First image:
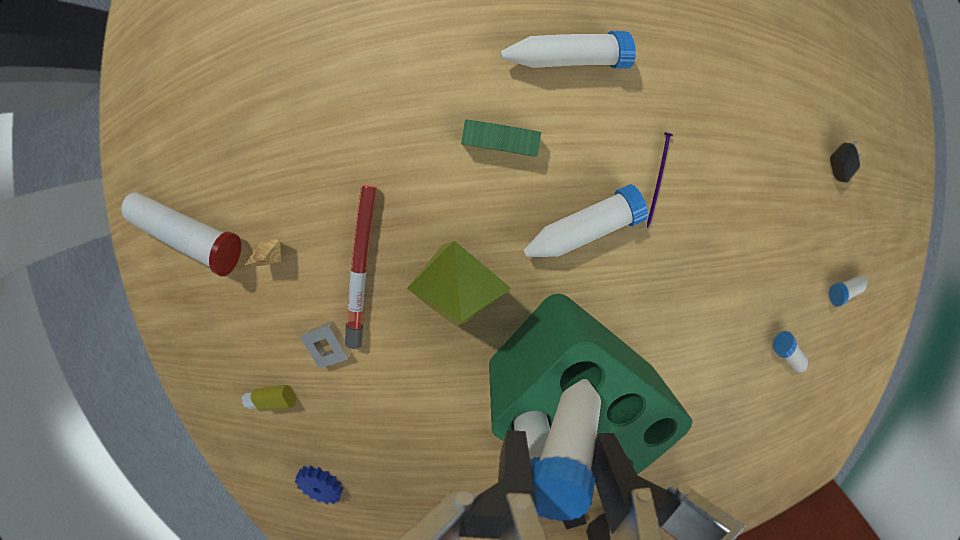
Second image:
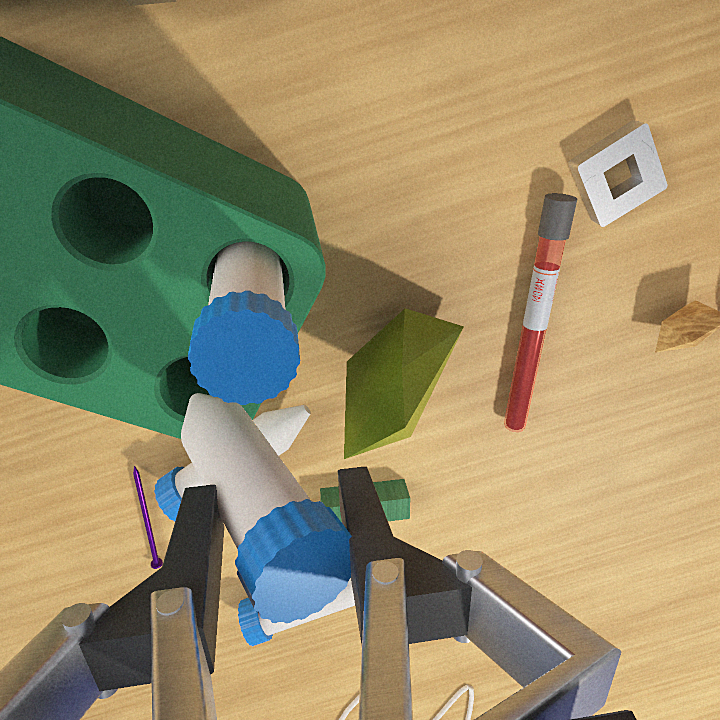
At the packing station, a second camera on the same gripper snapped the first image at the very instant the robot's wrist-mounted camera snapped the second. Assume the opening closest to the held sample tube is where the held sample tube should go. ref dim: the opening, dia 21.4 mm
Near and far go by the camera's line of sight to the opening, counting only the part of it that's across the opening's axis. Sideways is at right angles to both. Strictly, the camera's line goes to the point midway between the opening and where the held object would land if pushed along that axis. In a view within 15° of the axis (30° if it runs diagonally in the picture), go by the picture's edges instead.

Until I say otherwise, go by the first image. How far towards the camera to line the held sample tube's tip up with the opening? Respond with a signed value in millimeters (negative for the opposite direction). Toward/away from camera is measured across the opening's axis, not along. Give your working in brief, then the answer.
The first image: tip at (584, 382), opening at (582, 381)
The second image: tip at (197, 400), opening at (198, 390)
Let g be the gap along the axis, d the offset away from the first image's camera, and s the offset to the right in the first image
s ≈ 0.8 mm
In the first image it looks 1.2 mm out along the axis: 0.64 g + 0.77 d = 1.2
In the second image it looks 2.6 mm out along the axis: 0.55 g - 0.51 d + 0.66 s = 2.6
Solving: g = 2.9 mm, d = -0.9 mm
=> -0.9
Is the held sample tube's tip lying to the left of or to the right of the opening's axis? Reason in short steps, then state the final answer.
Tip at (584, 382), opening at (582, 381)
Gap along the axis ≈ 2.9 mm
Pushed straight in, it lands at (583, 379)
Its miss has a component of 1.7 px to the right
Scale that way ≈ 2.09 px/mm
Offset = 1.7 / 2.09 = 0.8 mm
=> right
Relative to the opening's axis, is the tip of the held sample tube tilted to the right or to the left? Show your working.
Tip at (584, 382)
50 mm back along its center line: (567, 455)
If it were straight, that would be at (617, 461)
The difference has a component of 44.0 px to the left
At about 2.84 px/mm, that's 44.0 / 2.84 = 15.5 mm
Its tail end leans asin(15.5 / 50) = 18° that way, so its tip points to the right
=> right
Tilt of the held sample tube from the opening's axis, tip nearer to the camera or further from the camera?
further
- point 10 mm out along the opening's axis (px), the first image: (587, 393)
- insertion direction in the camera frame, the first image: [0.00, -0.30, 0.95]
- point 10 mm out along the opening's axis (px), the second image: (194, 411)
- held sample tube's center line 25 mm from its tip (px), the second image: (227, 447)
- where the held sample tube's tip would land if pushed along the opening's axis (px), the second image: (198, 394)
